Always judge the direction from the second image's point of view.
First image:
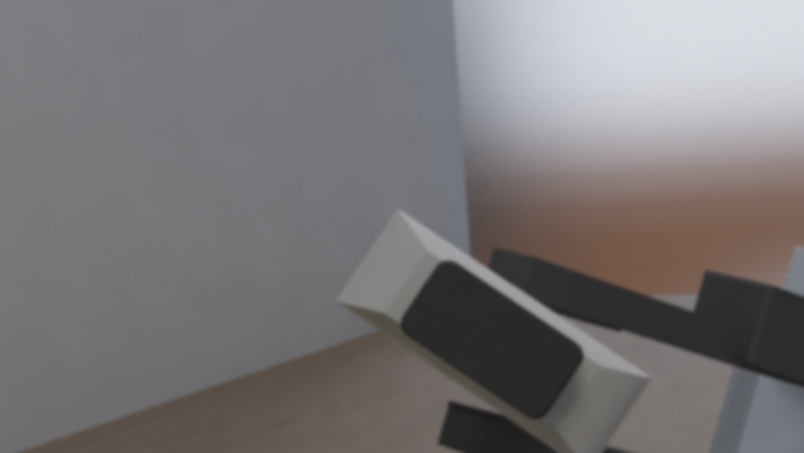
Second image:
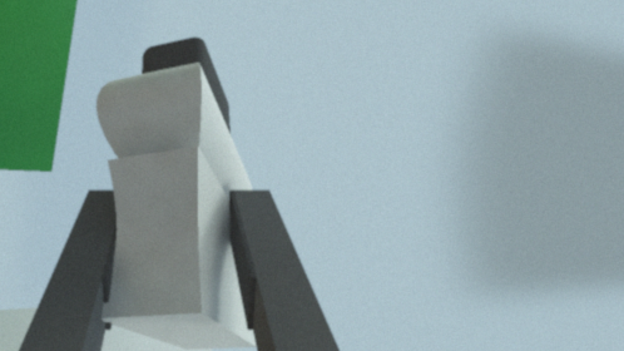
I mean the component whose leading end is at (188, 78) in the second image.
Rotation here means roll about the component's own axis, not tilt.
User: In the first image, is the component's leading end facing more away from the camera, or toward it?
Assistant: toward
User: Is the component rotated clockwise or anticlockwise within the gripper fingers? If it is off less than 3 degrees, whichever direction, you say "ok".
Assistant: anticlockwise
